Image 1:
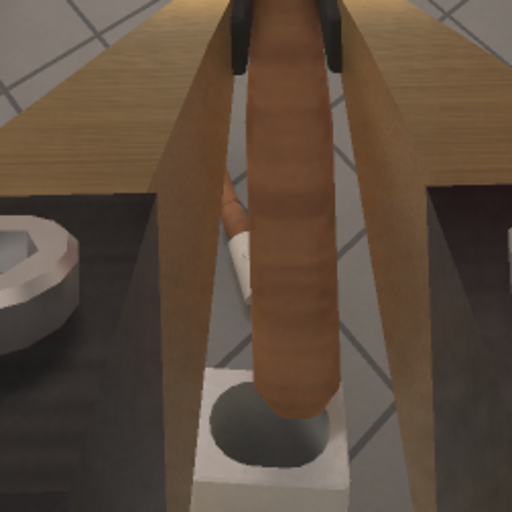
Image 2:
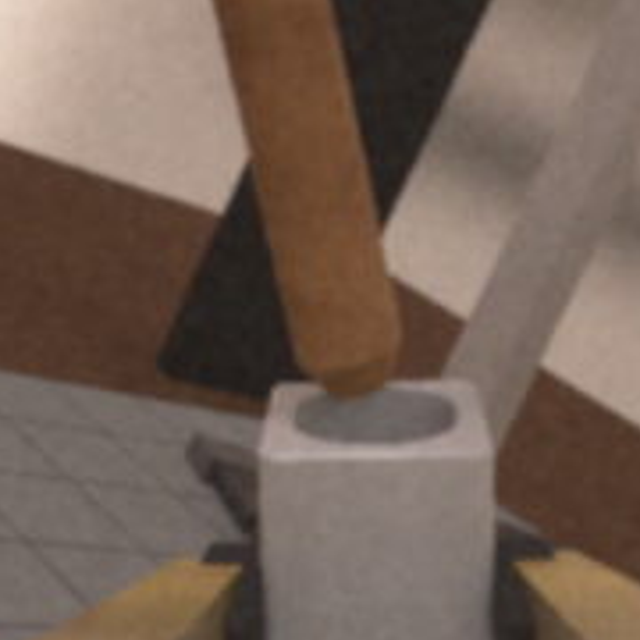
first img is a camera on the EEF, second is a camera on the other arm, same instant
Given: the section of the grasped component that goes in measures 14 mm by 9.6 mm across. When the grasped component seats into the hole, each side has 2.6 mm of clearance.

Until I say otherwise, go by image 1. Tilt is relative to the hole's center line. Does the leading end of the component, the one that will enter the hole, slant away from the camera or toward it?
toward
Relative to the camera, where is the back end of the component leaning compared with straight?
Away from the camera
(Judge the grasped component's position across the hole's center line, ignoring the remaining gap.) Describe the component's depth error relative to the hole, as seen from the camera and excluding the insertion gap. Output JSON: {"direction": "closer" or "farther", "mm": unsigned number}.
{"direction": "farther", "mm": 1.8}
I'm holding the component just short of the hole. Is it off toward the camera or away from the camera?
It's off away from the camera.
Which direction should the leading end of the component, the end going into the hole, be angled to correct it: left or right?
left
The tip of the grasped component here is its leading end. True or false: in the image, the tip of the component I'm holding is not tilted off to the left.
True
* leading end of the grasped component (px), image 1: (297, 405)
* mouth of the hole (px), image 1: (270, 422)
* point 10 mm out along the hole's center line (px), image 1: (273, 368)
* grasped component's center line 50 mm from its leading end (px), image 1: (287, 90)
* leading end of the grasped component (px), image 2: (358, 382)
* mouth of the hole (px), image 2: (375, 414)
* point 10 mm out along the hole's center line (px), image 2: (373, 306)
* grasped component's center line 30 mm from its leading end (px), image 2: (286, 69)
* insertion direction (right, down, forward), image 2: [0.02, 0.99, 0.16]
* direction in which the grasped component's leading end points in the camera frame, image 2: [0.21, 0.95, 0.24]
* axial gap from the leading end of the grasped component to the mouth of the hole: 1.9 mm
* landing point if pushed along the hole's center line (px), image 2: (359, 402)
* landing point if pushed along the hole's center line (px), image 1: (297, 415)
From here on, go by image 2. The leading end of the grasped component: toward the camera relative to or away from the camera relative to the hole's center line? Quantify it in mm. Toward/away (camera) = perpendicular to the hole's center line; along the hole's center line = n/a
away, 4.3 mm
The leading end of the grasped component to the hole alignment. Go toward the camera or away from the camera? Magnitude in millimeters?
toward, 4.3 mm
